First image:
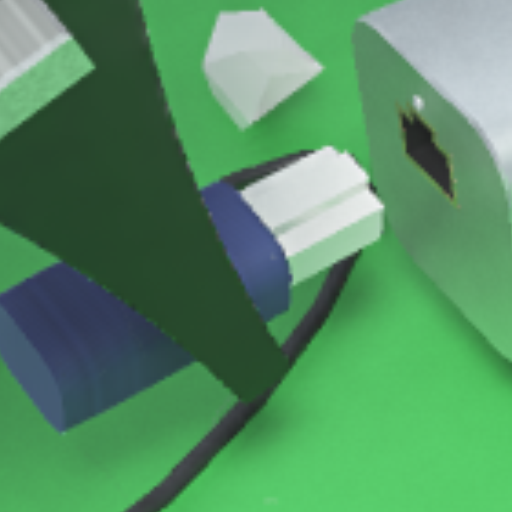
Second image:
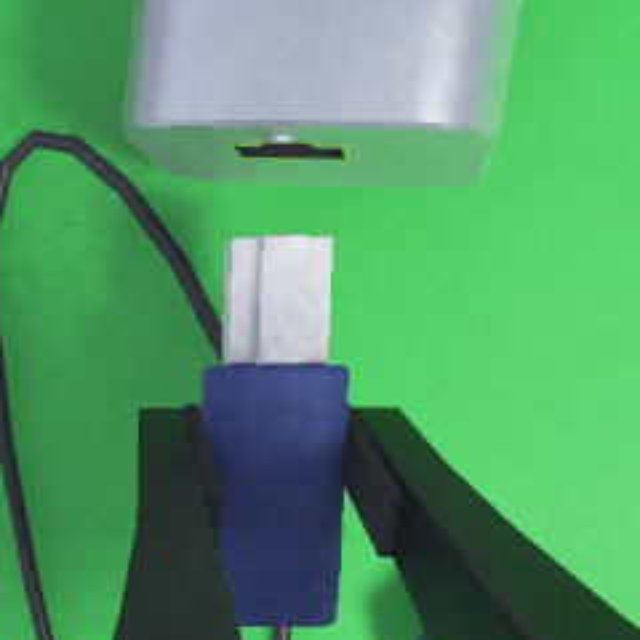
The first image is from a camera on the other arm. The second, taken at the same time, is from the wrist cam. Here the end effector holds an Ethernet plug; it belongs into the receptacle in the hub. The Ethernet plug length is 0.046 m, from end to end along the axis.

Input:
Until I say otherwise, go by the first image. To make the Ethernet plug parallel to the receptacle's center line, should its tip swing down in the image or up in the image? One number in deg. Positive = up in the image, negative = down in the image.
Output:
-4

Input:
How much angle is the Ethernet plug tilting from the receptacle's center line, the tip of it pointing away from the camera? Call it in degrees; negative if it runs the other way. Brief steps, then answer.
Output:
If it were straight, the Ethernet plug would be seen about 73° from end-on
It's seen about 68° from end-on
Its tail end leans 73 - 68 = 5° toward the camera, so its tip points away from the camera
=> +5

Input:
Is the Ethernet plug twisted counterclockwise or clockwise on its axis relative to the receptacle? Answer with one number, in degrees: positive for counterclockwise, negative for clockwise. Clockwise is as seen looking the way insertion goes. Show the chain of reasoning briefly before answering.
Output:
Across its tip, its midline runs from (330, 160) to (383, 221)
Matched to the receptacle, that would run from (331, 169) to (383, 212)
So it's rolled about 16° clockwise
=> -16
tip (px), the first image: (356, 190)
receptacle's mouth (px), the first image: (427, 155)
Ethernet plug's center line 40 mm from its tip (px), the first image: (75, 340)
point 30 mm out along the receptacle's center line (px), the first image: (213, 251)
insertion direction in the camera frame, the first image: [0.81, -0.38, 0.45]
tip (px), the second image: (277, 240)
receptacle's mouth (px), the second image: (289, 152)
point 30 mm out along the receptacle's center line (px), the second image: (256, 404)
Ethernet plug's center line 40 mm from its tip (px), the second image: (266, 564)
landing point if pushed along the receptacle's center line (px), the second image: (288, 153)
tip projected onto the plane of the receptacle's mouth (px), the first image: (427, 158)

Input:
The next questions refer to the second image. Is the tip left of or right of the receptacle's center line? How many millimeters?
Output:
left, 0.1 mm
